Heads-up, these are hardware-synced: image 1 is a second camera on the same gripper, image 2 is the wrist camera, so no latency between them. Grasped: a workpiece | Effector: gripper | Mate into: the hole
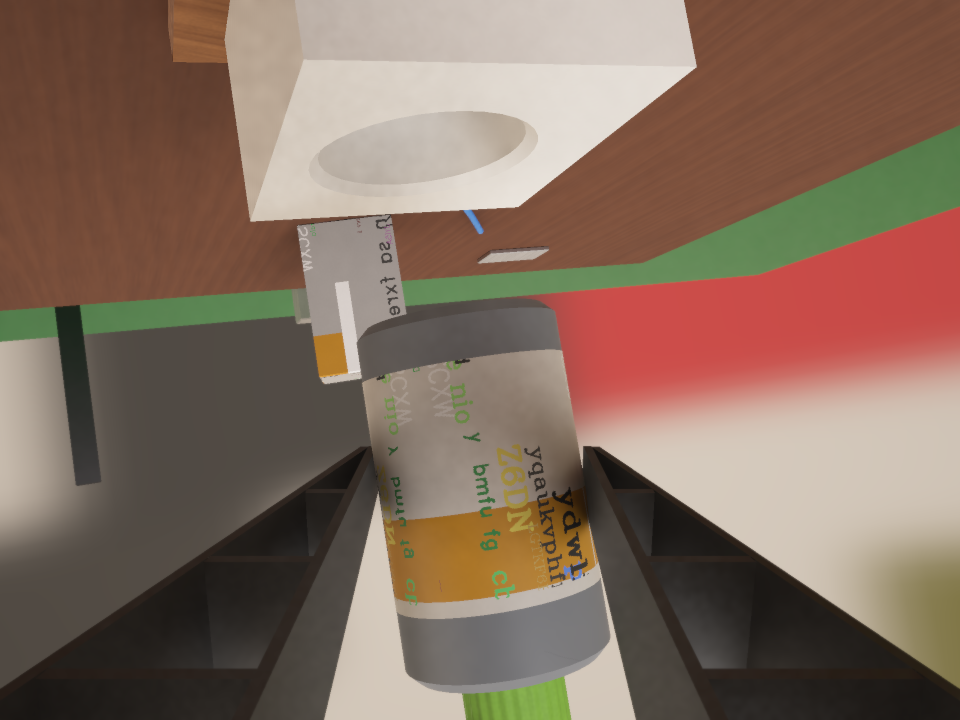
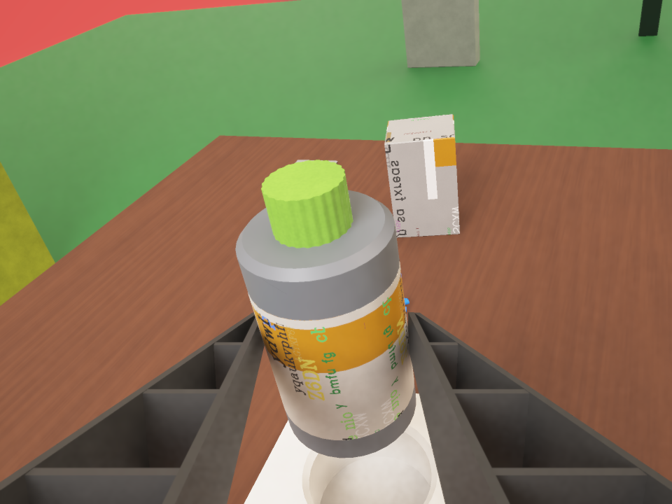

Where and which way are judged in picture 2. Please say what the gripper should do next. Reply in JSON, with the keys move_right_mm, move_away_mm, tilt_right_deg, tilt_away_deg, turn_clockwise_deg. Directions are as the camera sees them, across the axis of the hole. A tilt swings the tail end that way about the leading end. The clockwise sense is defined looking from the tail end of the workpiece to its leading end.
{"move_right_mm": 0.7, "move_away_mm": -0.2, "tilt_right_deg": 0, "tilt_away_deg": 0, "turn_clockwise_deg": 0}
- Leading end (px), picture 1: (454, 318)
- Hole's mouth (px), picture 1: (424, 159)
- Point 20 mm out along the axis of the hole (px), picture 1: (441, 260)
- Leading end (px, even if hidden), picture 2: (352, 406)
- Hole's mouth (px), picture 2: (368, 471)
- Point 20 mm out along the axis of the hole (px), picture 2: (360, 431)
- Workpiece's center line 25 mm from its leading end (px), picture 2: (338, 345)
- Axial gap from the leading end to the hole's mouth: 31.4 mm
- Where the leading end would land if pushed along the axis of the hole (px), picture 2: (366, 470)
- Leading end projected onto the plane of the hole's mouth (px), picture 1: (428, 158)

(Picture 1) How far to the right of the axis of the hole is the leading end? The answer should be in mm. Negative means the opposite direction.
0.8

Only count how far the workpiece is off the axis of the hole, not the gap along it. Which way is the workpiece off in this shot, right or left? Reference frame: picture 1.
It's off to the right.
